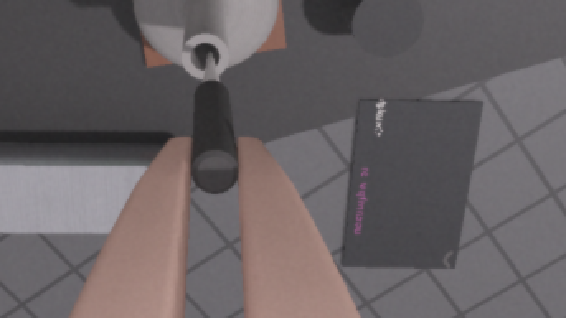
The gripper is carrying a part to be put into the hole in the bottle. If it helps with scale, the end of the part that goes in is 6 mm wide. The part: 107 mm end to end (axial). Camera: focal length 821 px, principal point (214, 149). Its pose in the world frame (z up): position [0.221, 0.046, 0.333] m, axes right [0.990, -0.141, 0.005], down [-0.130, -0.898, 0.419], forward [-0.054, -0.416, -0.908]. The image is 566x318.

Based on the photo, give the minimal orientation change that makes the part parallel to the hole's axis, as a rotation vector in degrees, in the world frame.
[6, -1, 0]
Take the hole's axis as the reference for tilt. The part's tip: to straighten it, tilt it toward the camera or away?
Toward, by 6°.
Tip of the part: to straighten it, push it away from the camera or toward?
Toward
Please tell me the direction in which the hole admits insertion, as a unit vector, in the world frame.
[0.00, 0.00, -1.00]
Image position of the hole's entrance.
(205, 56)
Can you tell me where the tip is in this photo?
(209, 53)
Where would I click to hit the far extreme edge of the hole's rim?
(205, 70)
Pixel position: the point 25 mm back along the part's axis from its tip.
(210, 72)
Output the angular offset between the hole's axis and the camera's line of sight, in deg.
18
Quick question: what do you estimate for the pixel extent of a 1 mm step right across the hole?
3.2
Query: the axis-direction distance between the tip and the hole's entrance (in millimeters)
1.2
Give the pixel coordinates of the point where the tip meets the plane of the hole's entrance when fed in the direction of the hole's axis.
(209, 52)
